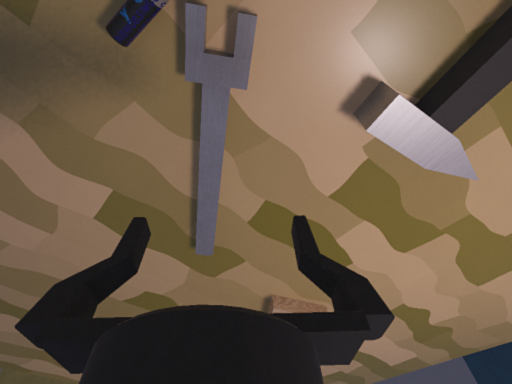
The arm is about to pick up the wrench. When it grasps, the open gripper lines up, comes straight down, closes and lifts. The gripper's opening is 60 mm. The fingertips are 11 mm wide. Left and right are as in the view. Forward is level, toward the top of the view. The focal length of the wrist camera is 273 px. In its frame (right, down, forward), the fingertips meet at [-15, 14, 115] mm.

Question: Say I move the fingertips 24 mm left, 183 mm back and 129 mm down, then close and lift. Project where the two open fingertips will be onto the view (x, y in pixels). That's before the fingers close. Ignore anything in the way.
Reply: [194, 255] and [244, 254]

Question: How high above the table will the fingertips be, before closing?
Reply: 4 mm

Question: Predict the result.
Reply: The fingers miss it, and close on air.
